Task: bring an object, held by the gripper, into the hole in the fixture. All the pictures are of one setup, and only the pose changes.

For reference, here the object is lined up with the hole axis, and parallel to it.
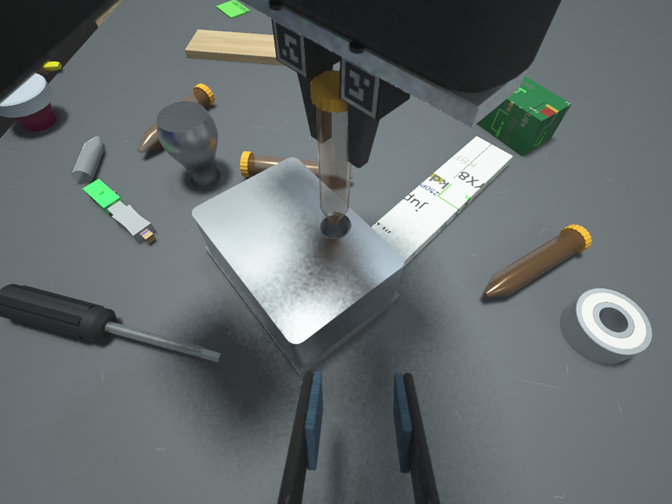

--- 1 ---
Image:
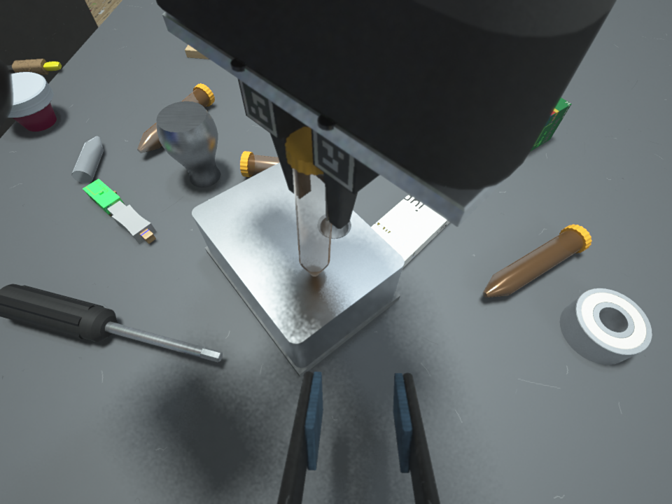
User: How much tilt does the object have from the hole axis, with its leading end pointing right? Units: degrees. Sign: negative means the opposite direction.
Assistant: -2
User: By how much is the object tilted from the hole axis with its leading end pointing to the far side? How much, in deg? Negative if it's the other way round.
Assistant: -1
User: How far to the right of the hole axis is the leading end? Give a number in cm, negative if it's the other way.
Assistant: -1.07
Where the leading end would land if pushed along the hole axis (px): (314, 273)
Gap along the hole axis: 0.02 cm

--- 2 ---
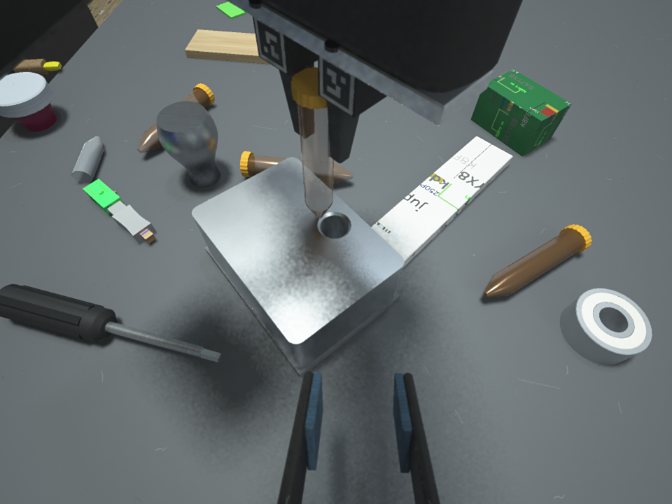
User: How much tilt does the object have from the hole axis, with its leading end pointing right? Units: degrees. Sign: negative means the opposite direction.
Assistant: -1
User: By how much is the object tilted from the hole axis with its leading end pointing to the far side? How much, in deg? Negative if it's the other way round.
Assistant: 1
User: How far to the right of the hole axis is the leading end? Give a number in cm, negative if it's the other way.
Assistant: -0.80
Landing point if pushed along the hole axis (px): (319, 217)
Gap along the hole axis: 0.12 cm

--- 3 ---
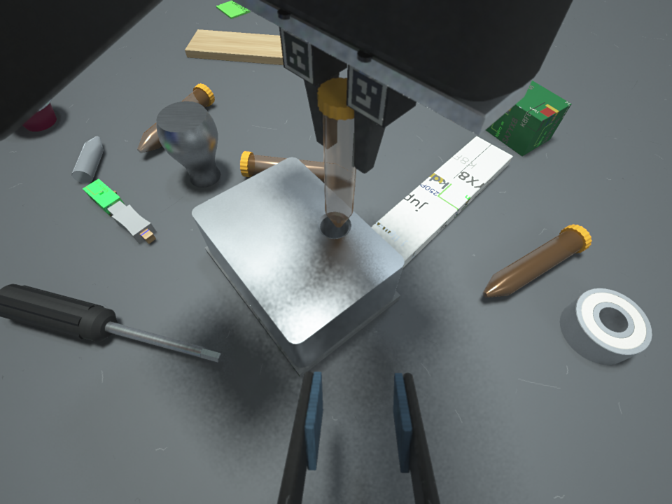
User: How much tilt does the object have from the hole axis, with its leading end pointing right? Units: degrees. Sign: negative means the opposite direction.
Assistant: 0
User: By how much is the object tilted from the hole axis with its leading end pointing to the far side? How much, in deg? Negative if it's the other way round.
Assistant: 0
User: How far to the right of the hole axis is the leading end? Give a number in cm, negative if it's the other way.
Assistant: 0.22
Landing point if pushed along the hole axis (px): (338, 225)
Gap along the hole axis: 0.02 cm

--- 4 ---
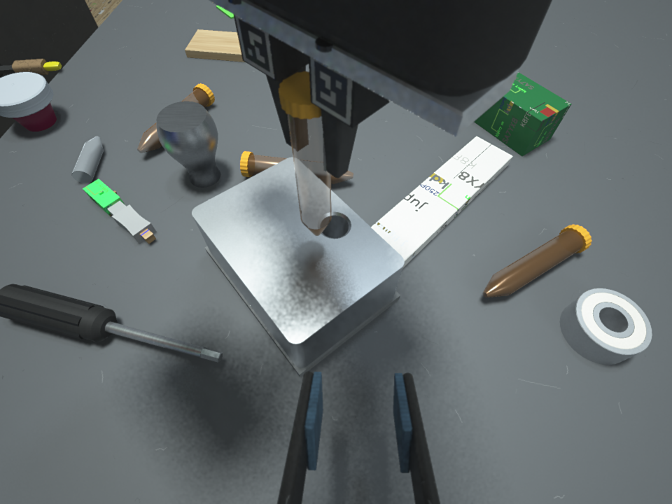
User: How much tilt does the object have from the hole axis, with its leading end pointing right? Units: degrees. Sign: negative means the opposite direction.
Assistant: 0
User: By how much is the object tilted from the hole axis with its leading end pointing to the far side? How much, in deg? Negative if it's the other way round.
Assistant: 0
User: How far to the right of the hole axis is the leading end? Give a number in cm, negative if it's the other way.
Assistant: -0.89
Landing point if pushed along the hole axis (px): (317, 244)
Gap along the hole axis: 1.00 cm

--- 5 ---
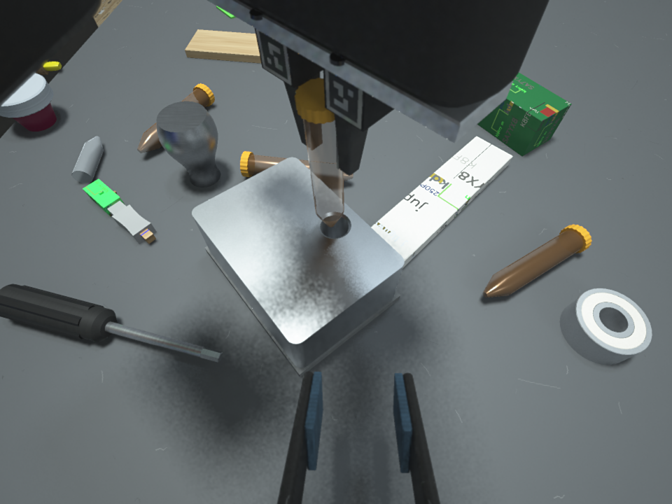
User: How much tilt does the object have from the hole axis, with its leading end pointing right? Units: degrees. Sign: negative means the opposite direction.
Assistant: 2
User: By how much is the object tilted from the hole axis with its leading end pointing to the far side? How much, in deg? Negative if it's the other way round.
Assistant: 3
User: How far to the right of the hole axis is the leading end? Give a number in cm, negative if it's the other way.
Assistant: -0.18
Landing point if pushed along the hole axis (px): (330, 227)
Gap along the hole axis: 0.29 cm

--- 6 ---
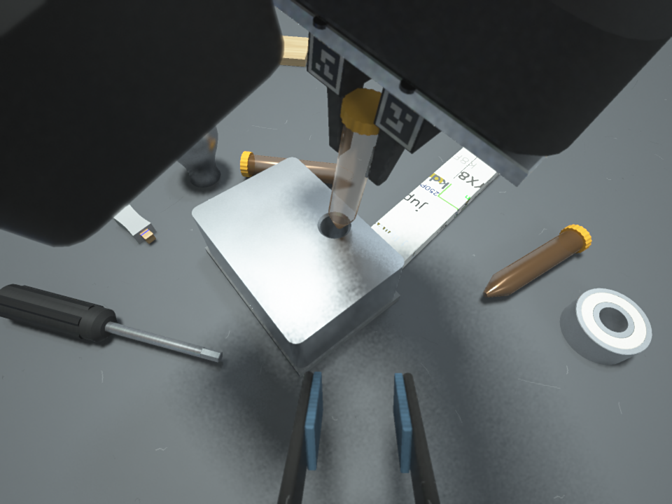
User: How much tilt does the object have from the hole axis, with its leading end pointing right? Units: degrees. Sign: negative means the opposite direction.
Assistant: -6
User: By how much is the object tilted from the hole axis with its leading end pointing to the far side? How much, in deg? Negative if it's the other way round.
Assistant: 5
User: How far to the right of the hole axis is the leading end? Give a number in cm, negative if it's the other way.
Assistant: 0.26
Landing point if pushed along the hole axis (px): (339, 227)
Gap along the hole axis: 0.13 cm

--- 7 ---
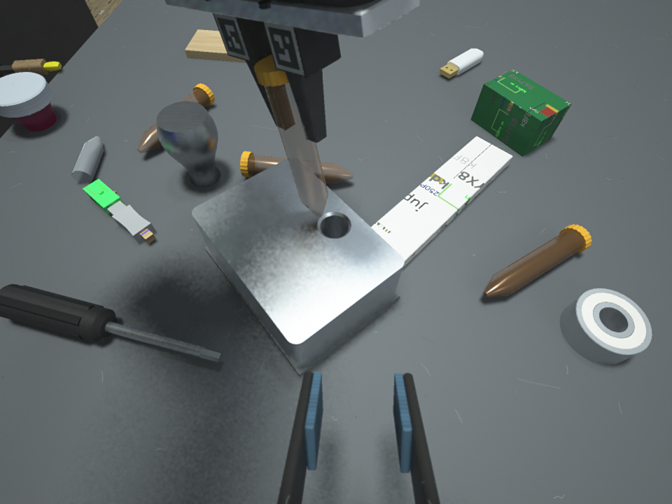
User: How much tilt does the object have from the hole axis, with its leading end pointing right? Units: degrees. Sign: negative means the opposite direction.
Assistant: 10
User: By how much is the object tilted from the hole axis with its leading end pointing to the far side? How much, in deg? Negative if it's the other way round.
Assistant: -9
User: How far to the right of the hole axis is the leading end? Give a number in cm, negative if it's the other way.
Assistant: -0.78
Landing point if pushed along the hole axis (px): (319, 219)
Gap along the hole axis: 0.38 cm
